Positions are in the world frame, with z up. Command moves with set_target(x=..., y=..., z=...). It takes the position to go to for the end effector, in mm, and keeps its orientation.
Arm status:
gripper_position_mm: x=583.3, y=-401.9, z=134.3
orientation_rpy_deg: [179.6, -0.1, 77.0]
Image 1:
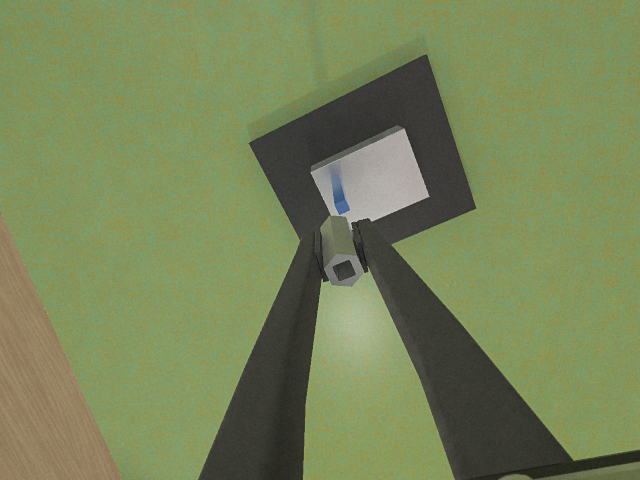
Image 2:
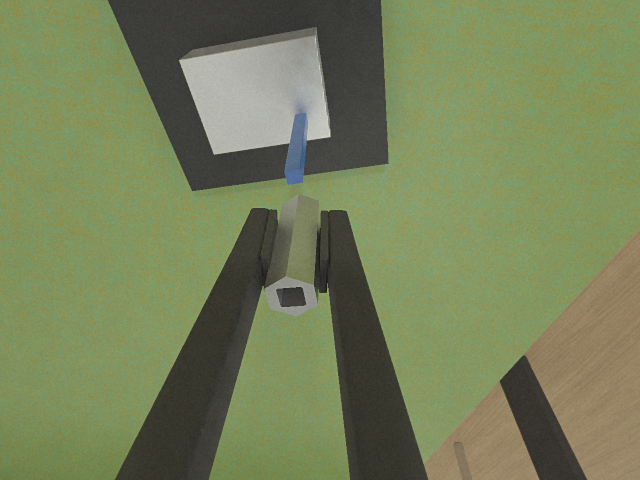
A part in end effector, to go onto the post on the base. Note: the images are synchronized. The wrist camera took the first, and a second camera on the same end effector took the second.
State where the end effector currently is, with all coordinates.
x=583.3, y=-401.9, z=134.3
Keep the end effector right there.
set_target(x=583.3, y=-401.9, z=134.3)
